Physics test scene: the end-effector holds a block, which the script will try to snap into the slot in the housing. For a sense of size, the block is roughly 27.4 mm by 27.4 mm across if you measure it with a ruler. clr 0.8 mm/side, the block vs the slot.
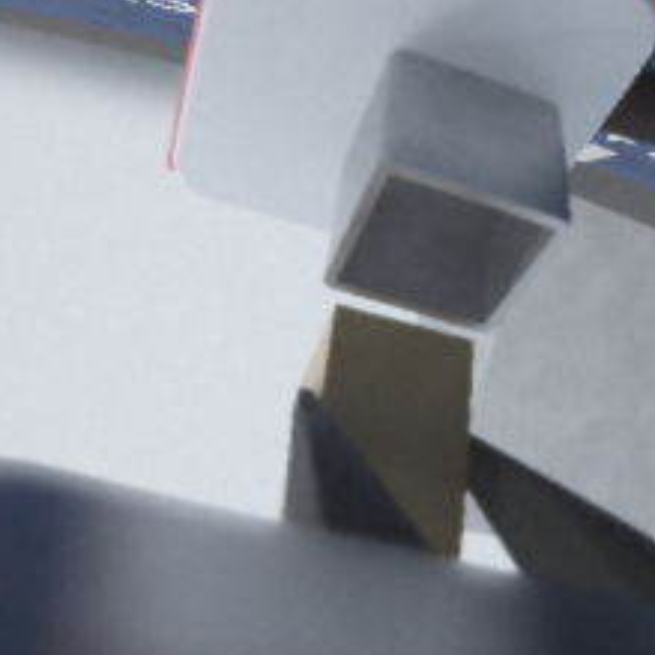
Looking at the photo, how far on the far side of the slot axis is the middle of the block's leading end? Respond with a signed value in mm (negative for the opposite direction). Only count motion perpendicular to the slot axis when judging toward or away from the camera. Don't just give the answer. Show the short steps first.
Tip at (384, 357), slot at (441, 256)
Gap along the axis ≈ 0.1 mm
Pushed straight in, it lands at (384, 356)
Its miss has a component of 104.7 px farther from the camera
Scale that way ≈ 3.29 px/mm
Offset = 104.7 / 3.29 = 31.8 mm
So: 31.8
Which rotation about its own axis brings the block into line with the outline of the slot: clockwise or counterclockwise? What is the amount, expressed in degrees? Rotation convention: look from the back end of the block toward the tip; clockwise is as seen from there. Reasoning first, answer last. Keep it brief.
Across its tip, its midline runs from (320, 341) to (446, 373)
Matched to the slot, that would run from (321, 339) to (445, 374)
So it's rolled about 2° counterclockwise
So: 2 deg clockwise
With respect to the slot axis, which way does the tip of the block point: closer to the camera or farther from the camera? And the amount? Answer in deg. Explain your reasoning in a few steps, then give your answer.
If it were straight, the block would be seen about 56° from end-on
It's seen about 56° from end-on
Its back end leans 56 - 56 = 0°
So: 0 deg
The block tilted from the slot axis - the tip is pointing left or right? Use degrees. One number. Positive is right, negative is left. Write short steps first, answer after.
Tip at (384, 357)
20 mm back along its center line: (374, 445)
If it were straight, that would be at (374, 445)
The difference has a component of 0.0 px left
At about 5.33 px/mm, that's 0.0 / 5.33 = 0.0 mm
Its back end leans asin(0.0 / 20) = 0° that way
So: 0
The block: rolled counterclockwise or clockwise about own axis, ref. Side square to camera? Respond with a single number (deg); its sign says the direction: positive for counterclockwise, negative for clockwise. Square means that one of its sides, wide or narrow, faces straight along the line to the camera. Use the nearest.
-14
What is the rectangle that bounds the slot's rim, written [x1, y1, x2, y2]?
[335, 173, 558, 325]
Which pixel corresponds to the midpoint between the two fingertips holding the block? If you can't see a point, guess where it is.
(375, 417)
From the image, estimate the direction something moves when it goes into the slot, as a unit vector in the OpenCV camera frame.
[0.18, -0.86, 0.49]
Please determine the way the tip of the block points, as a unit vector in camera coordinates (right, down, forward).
[0.18, -0.86, 0.49]
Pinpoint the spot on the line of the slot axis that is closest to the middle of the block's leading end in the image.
(441, 257)
